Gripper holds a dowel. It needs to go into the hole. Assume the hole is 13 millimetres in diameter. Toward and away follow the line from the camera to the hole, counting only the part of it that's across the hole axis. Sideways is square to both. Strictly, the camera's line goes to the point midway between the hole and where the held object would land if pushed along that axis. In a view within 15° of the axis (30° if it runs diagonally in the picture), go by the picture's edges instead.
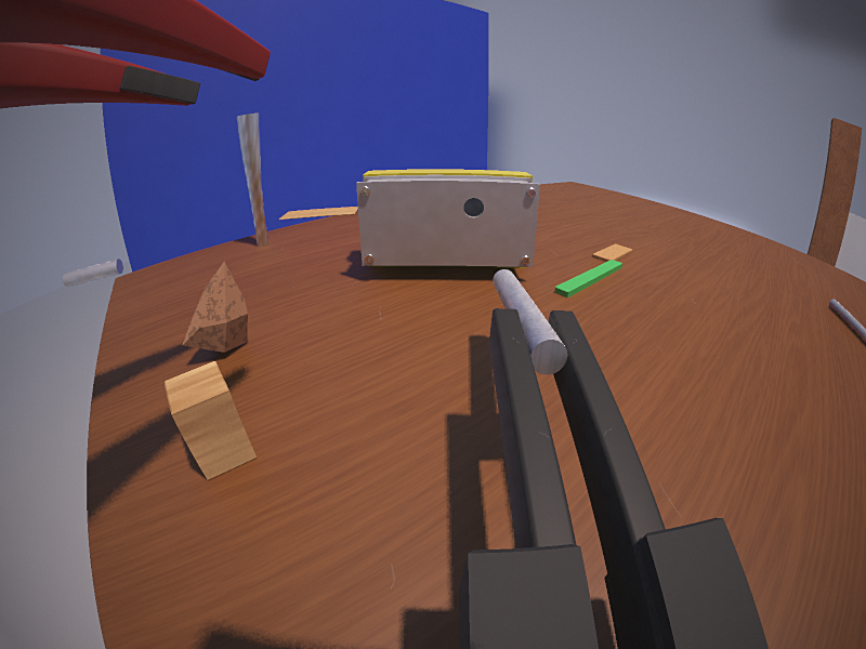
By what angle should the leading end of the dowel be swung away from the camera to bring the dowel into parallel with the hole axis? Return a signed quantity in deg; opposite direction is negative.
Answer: -8

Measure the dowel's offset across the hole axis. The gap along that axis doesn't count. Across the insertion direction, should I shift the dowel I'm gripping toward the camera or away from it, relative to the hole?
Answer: I should shift it toward the camera.

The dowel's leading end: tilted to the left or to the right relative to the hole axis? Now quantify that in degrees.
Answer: Left, 3°

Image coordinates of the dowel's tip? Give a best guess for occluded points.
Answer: (504, 280)

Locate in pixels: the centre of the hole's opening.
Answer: (473, 207)

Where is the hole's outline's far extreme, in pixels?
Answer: (477, 217)

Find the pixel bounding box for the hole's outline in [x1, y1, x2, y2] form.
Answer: [463, 198, 484, 217]

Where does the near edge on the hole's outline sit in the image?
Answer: (470, 198)

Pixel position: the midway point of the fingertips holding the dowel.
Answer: (531, 328)

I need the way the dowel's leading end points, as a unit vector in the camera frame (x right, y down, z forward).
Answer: [0.03, -0.36, 0.93]

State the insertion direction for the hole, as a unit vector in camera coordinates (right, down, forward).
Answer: [0.03, -0.50, 0.87]

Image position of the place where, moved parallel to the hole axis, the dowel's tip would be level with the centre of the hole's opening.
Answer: (486, 233)
